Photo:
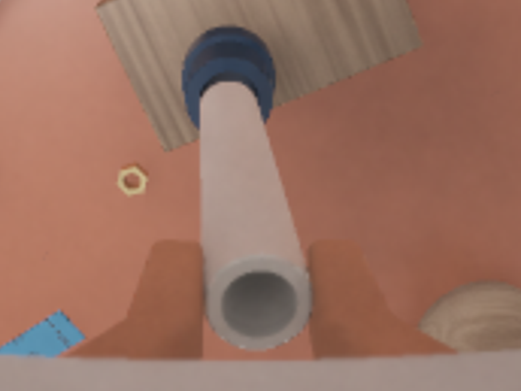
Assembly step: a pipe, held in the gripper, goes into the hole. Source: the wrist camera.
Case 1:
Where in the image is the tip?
(228, 109)
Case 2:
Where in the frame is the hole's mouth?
(229, 100)
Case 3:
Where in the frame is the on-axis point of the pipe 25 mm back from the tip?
(233, 138)
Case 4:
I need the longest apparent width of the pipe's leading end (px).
58
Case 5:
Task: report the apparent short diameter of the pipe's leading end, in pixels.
56
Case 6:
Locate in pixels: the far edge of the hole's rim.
(229, 128)
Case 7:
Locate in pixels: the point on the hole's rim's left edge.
(199, 101)
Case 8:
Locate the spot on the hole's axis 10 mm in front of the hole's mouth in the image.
(229, 111)
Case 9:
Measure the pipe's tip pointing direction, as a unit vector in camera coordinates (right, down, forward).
[-0.03, -0.24, 0.97]
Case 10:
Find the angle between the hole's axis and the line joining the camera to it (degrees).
18
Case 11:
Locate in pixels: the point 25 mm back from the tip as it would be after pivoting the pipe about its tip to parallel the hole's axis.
(229, 144)
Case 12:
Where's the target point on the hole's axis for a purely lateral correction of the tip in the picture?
(229, 117)
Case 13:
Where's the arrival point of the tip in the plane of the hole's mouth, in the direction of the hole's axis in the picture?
(228, 93)
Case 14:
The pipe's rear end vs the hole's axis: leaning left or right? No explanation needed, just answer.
right
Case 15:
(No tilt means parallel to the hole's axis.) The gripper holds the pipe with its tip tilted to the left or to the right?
The tip is tilted to the left.
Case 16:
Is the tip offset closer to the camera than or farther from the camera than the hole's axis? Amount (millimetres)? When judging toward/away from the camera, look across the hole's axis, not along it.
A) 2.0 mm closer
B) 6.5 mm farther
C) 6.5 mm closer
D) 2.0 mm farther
A
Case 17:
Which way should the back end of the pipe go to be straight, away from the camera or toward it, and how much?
Away from the camera, 3 degrees.
